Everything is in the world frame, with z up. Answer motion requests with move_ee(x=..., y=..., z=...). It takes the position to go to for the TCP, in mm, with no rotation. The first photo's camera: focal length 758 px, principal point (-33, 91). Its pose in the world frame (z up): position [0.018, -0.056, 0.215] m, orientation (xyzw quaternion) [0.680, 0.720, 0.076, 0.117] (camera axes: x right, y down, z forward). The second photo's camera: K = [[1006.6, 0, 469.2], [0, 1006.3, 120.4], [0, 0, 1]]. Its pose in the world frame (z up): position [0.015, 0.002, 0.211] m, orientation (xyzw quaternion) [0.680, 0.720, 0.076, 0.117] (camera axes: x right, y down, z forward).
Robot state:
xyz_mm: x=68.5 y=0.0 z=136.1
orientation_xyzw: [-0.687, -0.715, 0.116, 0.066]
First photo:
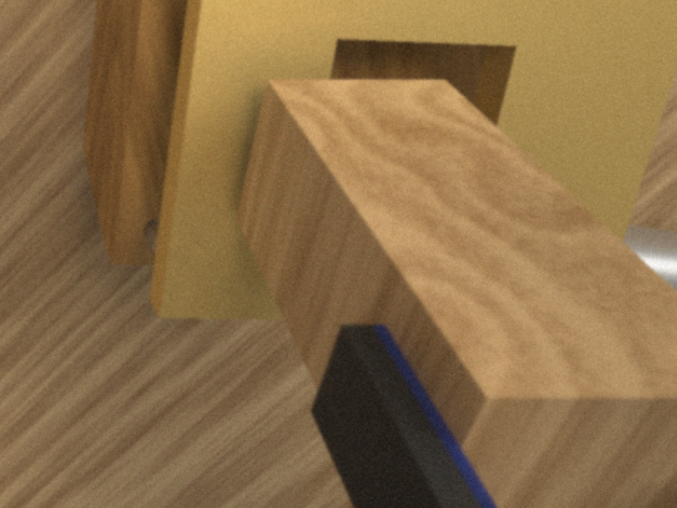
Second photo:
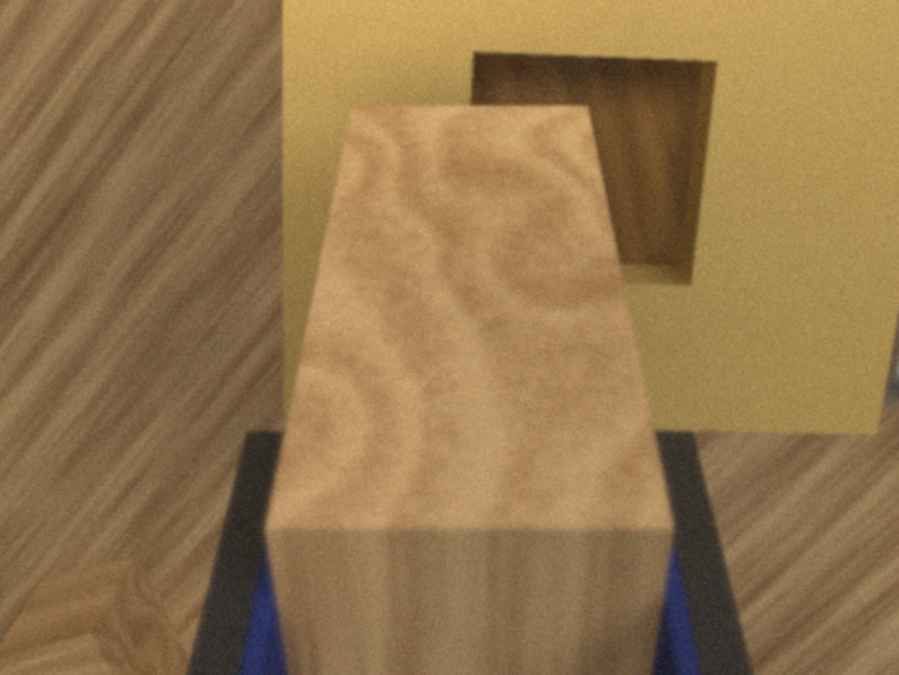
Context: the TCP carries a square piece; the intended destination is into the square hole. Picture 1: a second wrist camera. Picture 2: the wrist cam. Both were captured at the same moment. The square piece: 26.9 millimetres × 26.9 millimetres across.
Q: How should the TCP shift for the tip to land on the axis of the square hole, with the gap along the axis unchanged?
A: move_ee(x=65.9, y=14.7, z=134.6)
